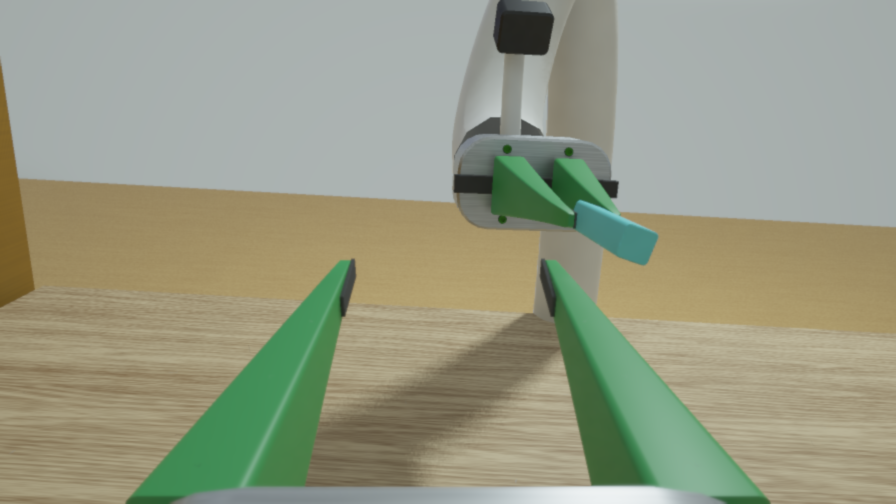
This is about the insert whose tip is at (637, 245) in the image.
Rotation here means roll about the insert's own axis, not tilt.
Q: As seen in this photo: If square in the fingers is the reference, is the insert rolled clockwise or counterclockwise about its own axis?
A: Clockwise
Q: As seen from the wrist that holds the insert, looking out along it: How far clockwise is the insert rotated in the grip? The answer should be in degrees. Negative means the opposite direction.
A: -17.0
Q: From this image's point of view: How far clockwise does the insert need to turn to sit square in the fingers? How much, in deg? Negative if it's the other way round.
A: -17.0
